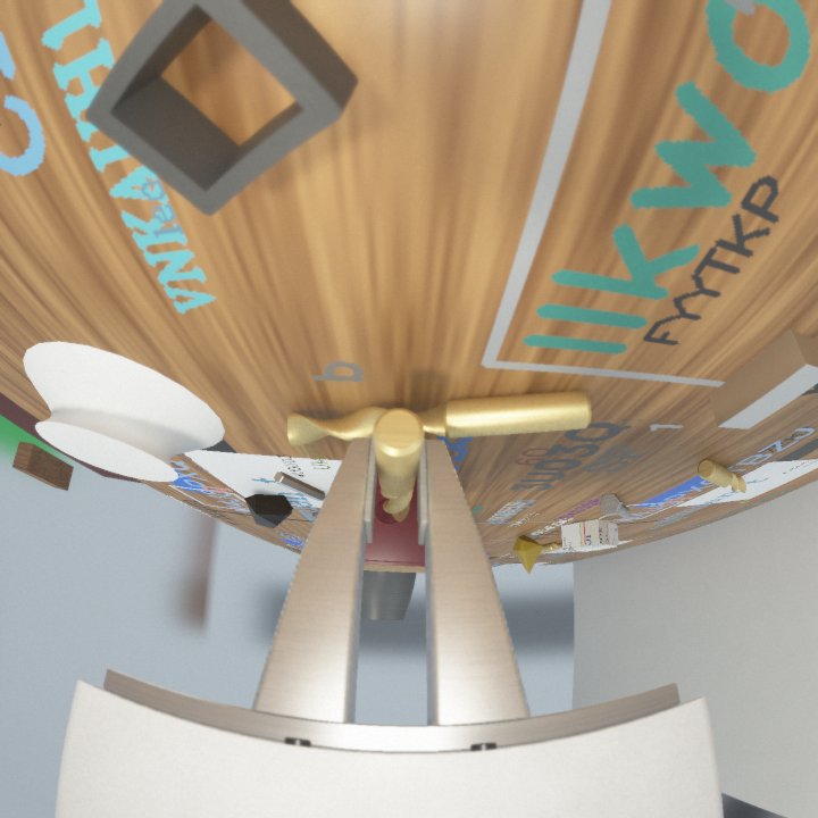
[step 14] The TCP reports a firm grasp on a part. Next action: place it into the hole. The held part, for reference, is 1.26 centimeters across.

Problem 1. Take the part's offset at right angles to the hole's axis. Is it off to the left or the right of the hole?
right
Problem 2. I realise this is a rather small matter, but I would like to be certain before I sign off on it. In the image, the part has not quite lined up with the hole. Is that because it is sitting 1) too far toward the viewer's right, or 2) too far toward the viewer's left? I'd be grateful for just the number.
1
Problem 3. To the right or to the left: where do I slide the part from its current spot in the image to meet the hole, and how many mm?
To the left, 3 mm
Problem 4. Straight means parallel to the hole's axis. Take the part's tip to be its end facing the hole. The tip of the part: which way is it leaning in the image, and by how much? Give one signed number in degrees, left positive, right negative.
-2°
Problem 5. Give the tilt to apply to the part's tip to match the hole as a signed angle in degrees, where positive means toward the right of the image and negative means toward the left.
-2°
